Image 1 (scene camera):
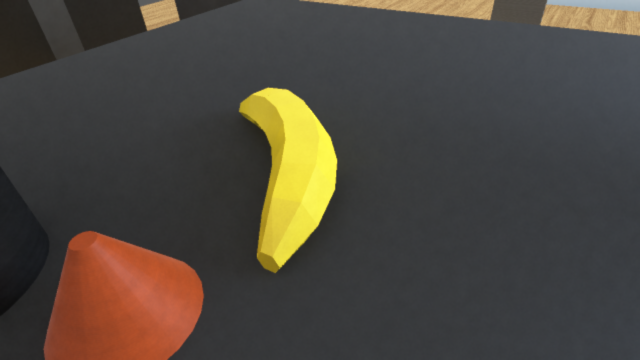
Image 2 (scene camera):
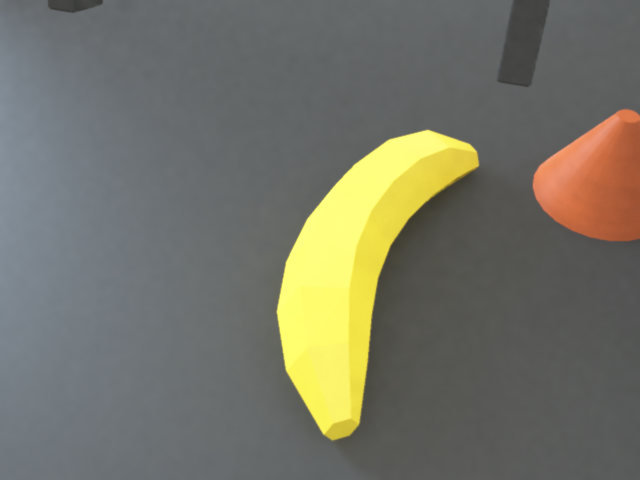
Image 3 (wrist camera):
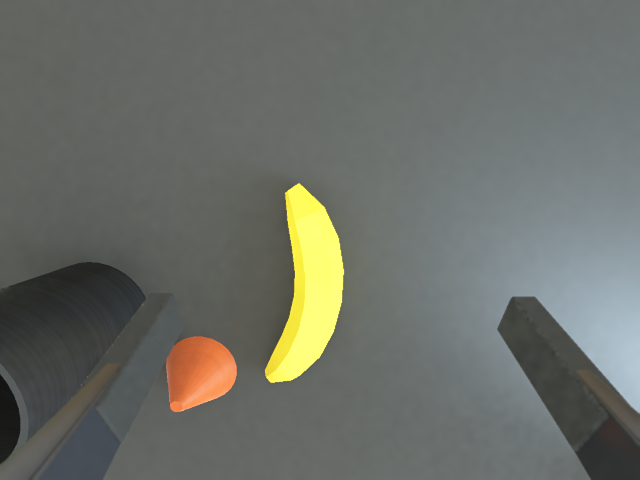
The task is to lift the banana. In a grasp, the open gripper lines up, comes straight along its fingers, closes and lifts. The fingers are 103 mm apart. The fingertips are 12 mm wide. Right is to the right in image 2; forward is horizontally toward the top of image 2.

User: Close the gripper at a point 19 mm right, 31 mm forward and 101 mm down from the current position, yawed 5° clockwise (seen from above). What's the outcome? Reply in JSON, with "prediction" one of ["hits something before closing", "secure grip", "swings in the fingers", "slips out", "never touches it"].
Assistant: {"prediction": "secure grip"}
